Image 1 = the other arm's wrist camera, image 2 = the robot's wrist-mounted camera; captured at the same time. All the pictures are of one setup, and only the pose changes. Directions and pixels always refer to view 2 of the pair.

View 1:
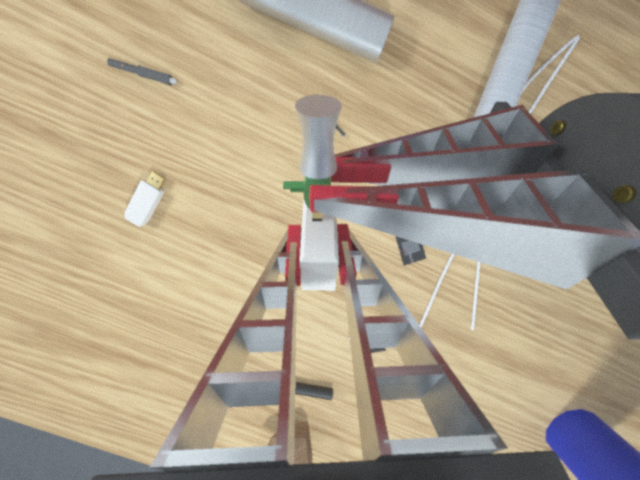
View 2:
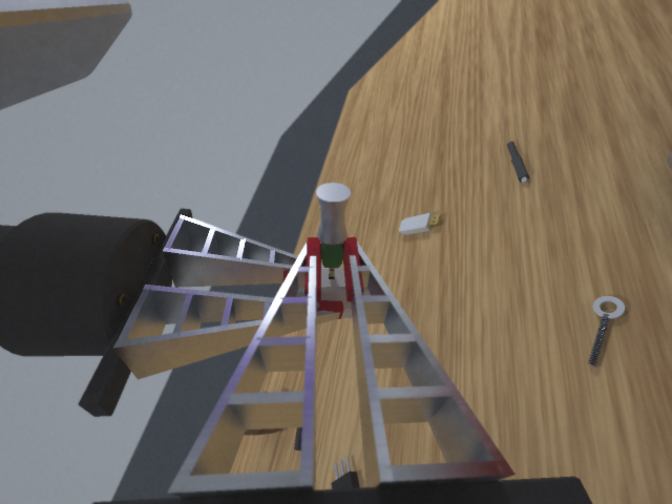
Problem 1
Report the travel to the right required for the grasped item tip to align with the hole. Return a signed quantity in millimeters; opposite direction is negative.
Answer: 0.0
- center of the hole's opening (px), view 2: [331, 275]
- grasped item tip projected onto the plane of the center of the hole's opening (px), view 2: [331, 275]

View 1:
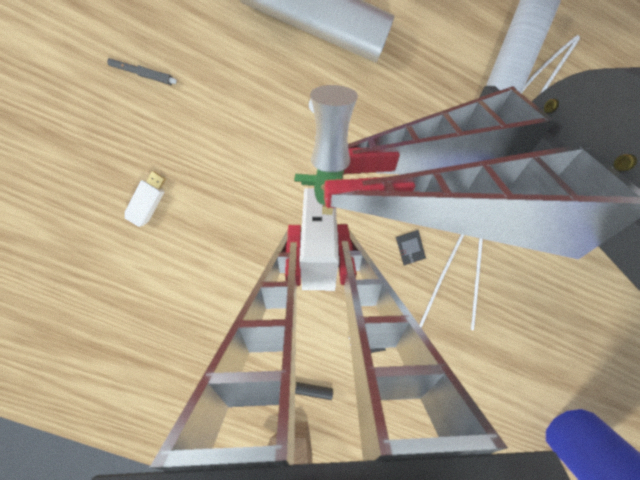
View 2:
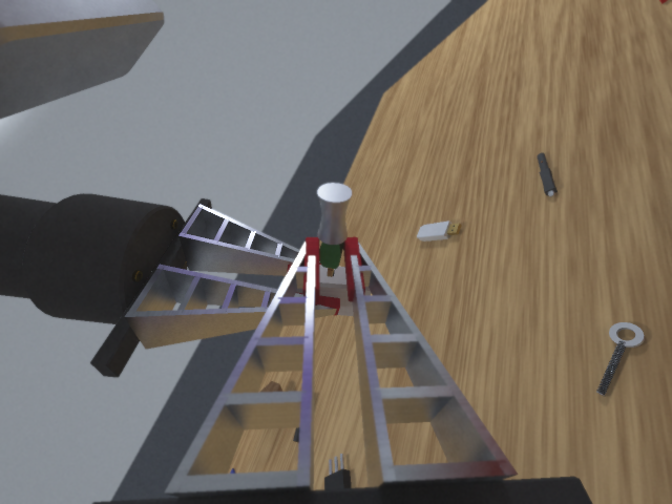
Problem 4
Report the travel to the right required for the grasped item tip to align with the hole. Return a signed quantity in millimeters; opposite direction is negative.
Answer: 0.5
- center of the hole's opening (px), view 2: [331, 272]
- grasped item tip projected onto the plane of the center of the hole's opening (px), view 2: [330, 279]

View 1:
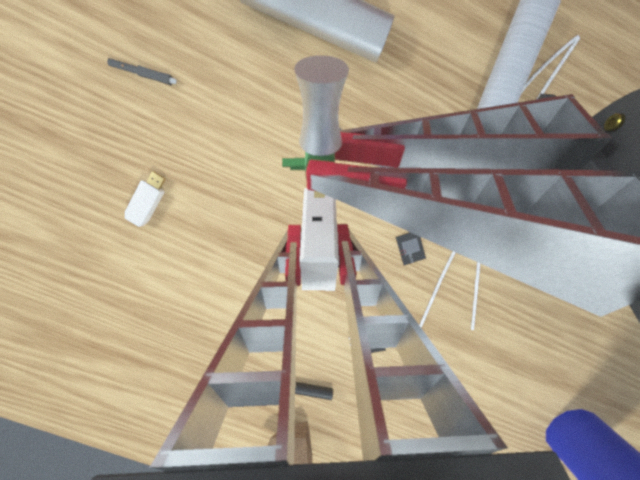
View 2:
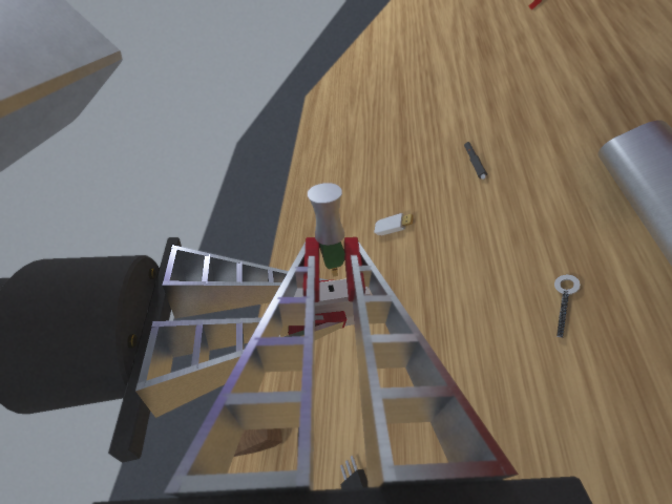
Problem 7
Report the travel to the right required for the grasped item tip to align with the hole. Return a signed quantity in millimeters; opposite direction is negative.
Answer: -1.4
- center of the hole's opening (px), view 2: [331, 288]
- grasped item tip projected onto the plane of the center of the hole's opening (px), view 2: [334, 289]

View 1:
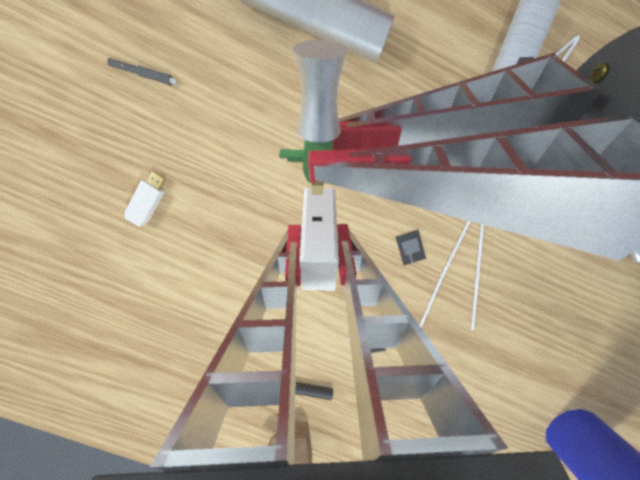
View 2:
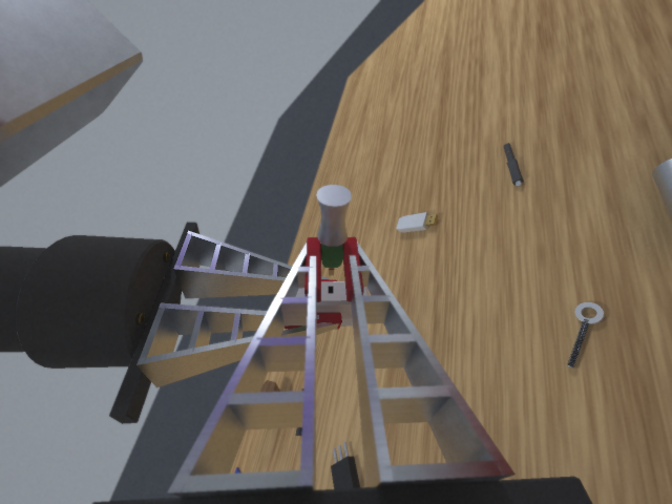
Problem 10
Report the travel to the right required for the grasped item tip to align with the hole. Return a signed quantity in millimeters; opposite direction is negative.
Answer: 0.0
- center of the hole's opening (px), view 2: [330, 289]
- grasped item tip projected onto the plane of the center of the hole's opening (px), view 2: [330, 289]
